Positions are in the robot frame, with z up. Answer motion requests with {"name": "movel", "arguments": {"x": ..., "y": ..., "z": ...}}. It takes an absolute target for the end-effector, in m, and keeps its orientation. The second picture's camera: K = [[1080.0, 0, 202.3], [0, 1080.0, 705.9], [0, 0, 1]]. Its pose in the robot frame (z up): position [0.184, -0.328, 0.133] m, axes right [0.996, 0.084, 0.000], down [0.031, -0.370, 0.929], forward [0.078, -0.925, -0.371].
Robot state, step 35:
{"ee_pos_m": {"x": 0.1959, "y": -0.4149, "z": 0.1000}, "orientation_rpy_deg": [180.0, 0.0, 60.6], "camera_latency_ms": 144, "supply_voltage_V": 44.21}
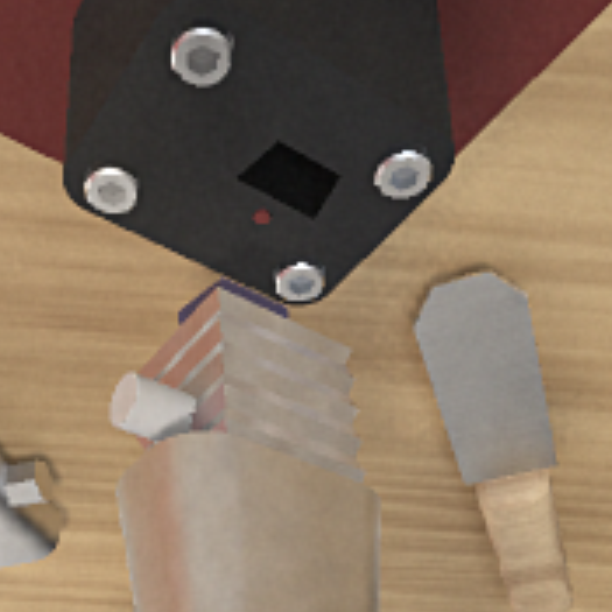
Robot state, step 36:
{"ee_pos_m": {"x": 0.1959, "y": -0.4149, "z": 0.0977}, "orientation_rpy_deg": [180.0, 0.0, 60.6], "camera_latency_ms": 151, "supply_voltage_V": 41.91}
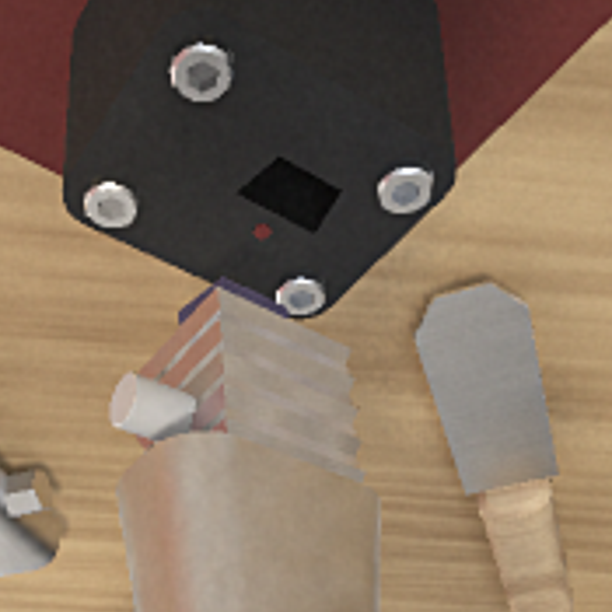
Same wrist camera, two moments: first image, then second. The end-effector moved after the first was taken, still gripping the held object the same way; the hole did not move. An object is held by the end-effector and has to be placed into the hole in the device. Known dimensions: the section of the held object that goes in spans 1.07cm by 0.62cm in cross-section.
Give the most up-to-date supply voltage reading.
41.91 V
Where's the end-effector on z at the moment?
0.0977
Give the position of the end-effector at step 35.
{"x": 0.1959, "y": -0.4149, "z": 0.1000}
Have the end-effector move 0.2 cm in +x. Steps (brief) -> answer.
Now at {"x": 0.1959, "y": -0.4149, "z": 0.0977}
Move by {"x": 0.0020, "y": 0.0000, "z": 0.0000}
x: 0.1959 + 0.0020 = 0.1979
y: -0.4149 + 0.0000 = -0.4149
z: 0.0977 + 0.0000 = 0.0977
=> {"name": "movel", "arguments": {"x": 0.1979, "y": -0.4149, "z": 0.0977}}
